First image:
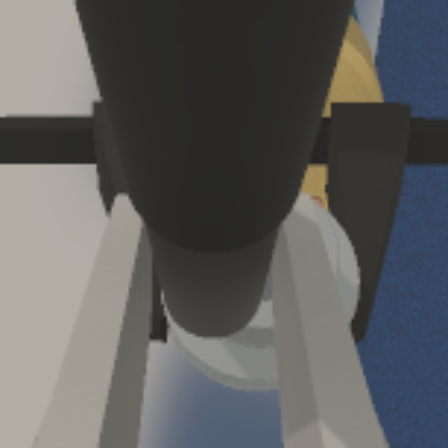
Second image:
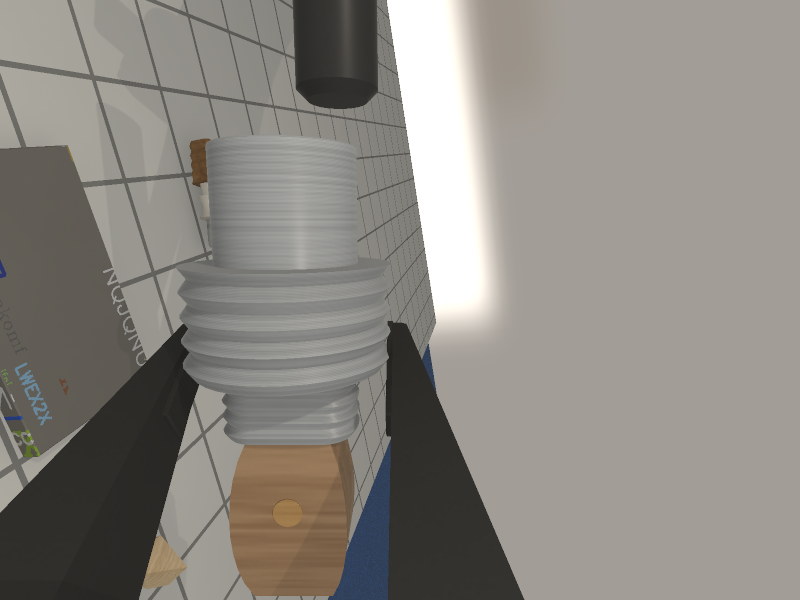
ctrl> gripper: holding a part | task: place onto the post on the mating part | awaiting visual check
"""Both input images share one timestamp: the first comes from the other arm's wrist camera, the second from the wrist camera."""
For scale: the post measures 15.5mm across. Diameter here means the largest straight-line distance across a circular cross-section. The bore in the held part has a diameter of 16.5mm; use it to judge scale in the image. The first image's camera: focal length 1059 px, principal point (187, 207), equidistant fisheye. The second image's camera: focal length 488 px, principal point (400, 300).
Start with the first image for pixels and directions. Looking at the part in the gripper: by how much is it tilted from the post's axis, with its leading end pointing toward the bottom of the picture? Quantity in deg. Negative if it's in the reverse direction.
-1.9

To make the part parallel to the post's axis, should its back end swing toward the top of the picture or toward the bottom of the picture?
Up

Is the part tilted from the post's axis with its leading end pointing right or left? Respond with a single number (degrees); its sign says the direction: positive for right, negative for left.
-0.5

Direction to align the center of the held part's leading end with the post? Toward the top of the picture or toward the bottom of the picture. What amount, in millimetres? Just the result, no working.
Down, 8.4 mm

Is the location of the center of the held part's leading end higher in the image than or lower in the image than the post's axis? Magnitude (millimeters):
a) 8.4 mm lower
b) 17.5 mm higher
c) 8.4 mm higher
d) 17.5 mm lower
c
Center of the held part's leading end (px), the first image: (264, 253)
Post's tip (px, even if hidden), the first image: (212, 291)
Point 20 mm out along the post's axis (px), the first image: (212, 312)
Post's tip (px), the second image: (337, 101)
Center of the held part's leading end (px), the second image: (283, 147)
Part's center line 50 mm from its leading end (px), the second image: (293, 417)
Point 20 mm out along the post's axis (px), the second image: (340, 207)
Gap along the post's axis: 9.9 mm
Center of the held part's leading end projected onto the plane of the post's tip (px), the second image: (281, 88)
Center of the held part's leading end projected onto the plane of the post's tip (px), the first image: (267, 239)
